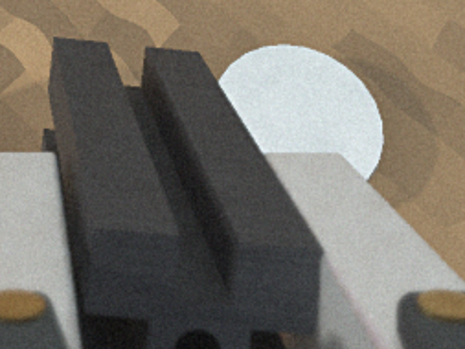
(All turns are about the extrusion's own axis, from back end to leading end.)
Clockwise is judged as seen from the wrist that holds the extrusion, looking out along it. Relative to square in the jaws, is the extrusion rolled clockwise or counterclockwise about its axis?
Clockwise
